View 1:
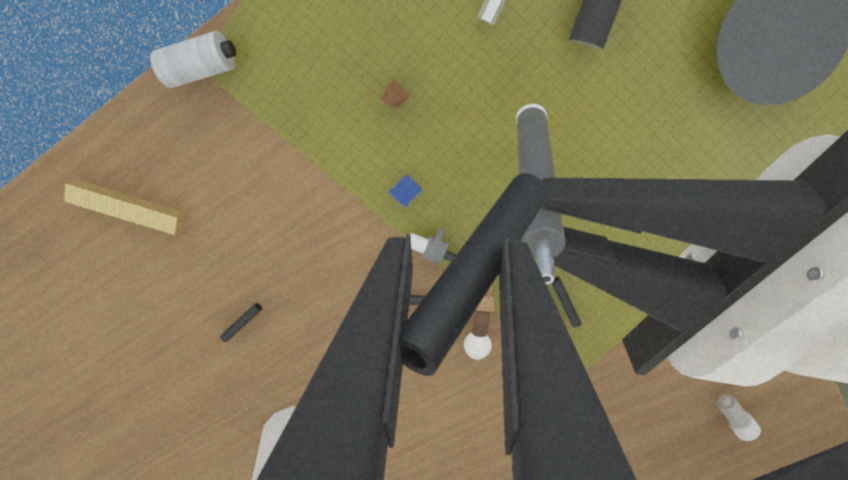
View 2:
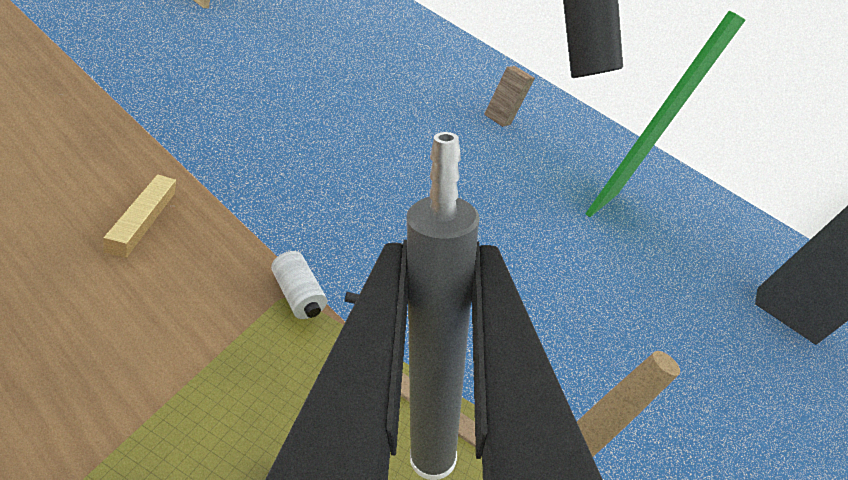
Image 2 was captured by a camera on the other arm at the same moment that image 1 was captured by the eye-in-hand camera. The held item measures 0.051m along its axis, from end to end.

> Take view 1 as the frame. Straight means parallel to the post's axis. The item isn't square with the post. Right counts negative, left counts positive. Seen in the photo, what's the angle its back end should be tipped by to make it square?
-24°

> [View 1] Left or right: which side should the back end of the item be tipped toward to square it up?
Right
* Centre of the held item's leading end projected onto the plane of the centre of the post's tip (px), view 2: (591, 94)
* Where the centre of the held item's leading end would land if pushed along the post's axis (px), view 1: (529, 179)
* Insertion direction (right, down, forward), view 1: [0.13, -0.64, 0.76]
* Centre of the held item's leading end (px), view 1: (529, 189)
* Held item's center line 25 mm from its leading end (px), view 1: (481, 258)
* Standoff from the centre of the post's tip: 4 mm
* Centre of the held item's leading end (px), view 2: (596, 73)
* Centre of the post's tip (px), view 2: (446, 137)

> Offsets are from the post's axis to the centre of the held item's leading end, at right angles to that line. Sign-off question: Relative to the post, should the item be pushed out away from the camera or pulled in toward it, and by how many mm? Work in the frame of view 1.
Out away from the camera, 33 mm

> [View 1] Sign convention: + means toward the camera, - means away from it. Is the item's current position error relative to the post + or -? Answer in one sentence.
The error is +.

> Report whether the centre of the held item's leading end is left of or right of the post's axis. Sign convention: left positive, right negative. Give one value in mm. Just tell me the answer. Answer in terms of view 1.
2

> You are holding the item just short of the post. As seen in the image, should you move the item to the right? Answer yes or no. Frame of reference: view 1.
Yes
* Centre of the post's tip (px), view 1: (546, 279)
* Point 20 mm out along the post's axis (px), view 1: (551, 336)
